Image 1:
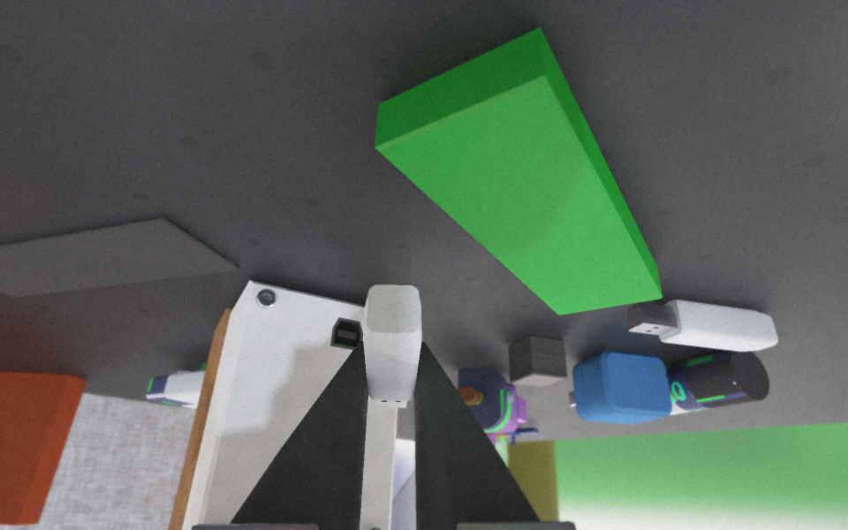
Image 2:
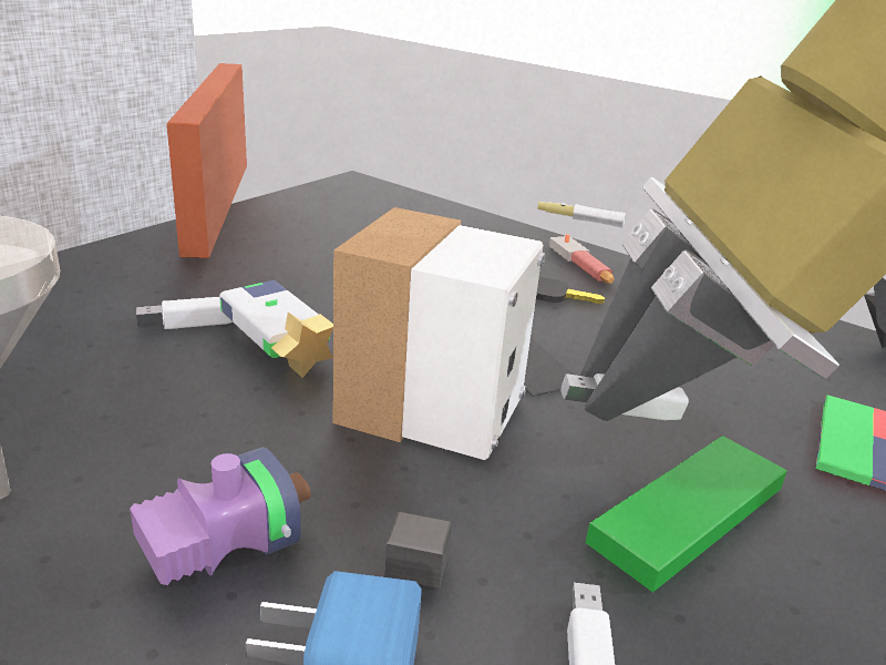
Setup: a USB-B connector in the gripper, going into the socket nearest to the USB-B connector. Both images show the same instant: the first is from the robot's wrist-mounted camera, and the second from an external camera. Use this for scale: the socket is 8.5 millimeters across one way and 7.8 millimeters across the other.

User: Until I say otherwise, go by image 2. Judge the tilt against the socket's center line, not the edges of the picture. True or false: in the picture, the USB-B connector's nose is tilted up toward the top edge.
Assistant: False

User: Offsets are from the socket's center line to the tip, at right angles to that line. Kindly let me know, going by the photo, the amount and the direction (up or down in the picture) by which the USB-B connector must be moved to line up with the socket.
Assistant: Up, 4.4 mm

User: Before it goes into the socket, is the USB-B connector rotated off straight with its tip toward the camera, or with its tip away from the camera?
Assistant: It's rotated with its tip toward the camera.

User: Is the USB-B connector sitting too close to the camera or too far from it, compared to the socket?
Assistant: Too close

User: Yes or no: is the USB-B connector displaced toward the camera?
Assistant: Yes

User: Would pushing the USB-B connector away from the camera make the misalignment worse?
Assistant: No
